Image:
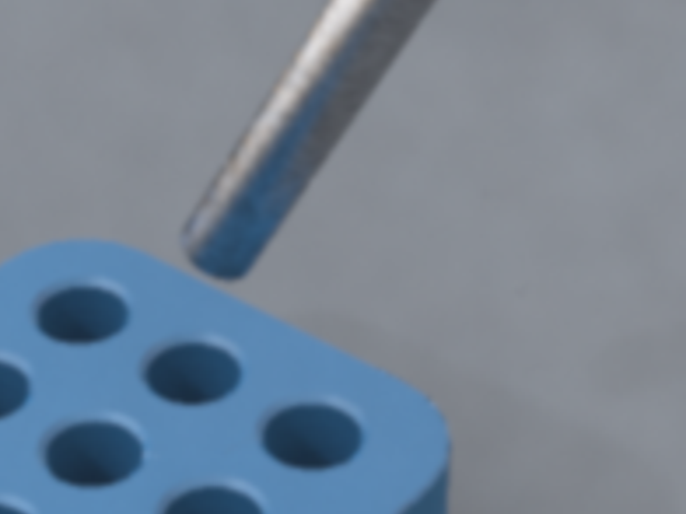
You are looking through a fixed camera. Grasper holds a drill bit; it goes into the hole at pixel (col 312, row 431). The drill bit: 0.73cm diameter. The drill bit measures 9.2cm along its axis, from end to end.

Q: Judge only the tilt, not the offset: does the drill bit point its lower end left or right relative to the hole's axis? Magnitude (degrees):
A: left, 25°

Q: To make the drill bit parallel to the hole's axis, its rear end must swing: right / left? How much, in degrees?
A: left, 25°

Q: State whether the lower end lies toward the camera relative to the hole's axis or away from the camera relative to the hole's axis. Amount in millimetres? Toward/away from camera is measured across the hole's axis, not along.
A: away, 3.7 mm

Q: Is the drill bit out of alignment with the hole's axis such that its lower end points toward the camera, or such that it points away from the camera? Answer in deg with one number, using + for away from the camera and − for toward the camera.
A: 9

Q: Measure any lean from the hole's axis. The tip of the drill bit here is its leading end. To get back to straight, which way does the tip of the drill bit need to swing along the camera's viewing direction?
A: Toward the camera
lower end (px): (213, 253)
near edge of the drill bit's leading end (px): (211, 277)
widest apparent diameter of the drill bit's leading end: 64 px
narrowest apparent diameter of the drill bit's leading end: 43 px
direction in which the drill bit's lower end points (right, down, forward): [-0.34, 0.58, 0.74]

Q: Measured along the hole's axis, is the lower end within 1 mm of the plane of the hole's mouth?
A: no
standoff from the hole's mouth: 18.7 mm
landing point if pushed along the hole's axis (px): (218, 406)
